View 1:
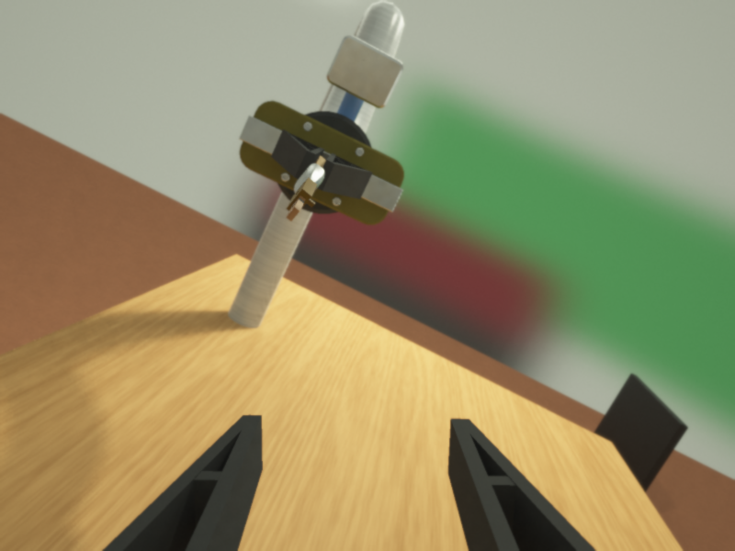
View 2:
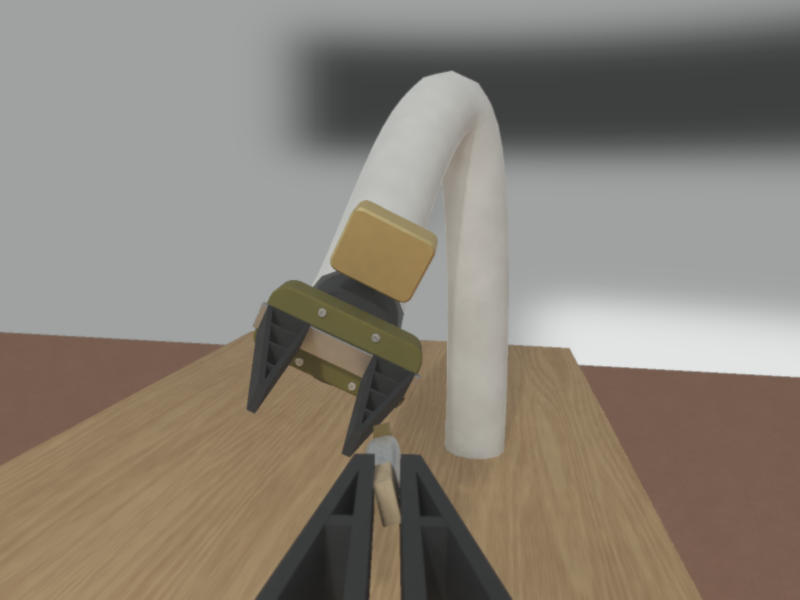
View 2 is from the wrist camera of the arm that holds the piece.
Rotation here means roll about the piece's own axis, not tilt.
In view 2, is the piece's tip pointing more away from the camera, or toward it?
Away
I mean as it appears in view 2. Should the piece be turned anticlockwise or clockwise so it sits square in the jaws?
Clockwise
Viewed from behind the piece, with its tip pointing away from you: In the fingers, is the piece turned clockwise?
No
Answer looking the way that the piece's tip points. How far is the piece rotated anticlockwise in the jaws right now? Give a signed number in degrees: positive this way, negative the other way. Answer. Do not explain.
14.5
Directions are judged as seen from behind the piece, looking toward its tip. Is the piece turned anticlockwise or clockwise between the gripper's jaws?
Anticlockwise
